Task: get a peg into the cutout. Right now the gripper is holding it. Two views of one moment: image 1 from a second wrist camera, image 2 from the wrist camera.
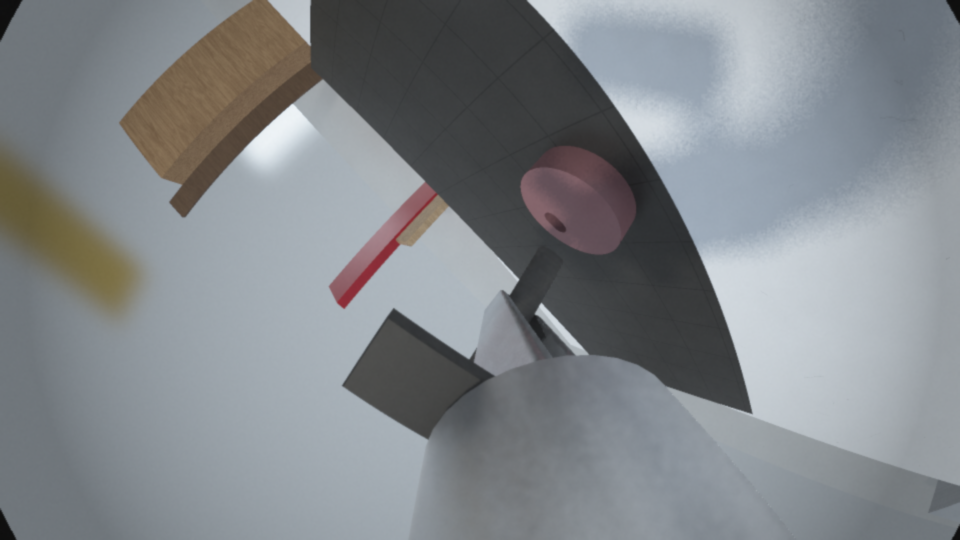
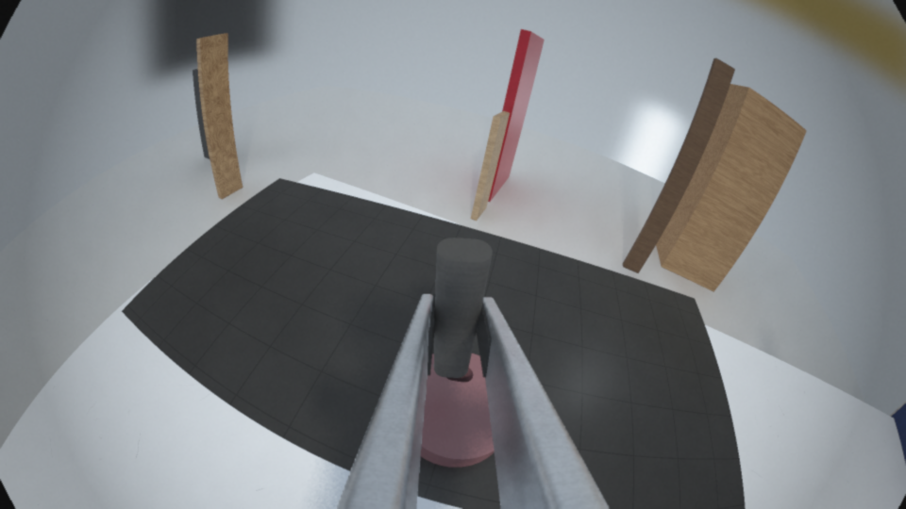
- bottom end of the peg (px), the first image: [551, 255]
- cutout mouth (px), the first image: [555, 222]
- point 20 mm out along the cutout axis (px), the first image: [539, 242]
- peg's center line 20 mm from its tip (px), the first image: [536, 279]
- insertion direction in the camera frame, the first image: [0.61, -0.75, 0.25]
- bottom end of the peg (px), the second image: [451, 367]
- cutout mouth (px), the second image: [458, 373]
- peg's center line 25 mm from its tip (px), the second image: [453, 345]
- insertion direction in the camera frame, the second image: [-0.16, 0.76, 0.63]
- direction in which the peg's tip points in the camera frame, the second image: [-0.07, 0.72, 0.69]
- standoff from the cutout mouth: 27.0 mm
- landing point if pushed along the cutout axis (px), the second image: [444, 388]
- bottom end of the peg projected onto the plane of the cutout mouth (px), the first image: [572, 226]
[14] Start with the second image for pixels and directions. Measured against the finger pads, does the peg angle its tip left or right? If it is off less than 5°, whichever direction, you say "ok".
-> ok
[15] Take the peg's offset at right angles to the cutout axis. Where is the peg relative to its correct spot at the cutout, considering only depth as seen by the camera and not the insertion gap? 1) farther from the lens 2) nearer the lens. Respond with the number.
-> 2
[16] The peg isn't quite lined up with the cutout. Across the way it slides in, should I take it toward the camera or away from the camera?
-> away
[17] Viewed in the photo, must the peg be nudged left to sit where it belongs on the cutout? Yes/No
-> No
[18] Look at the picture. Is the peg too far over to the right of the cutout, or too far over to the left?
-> left
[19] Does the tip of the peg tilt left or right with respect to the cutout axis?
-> right
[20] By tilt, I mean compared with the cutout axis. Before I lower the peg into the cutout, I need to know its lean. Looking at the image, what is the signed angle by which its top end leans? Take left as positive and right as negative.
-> 4°
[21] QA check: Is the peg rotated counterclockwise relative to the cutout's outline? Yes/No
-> Yes
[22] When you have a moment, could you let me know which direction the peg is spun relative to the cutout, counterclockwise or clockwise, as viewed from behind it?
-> Counterclockwise
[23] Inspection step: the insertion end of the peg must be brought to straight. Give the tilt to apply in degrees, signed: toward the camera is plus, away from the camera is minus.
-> 5°
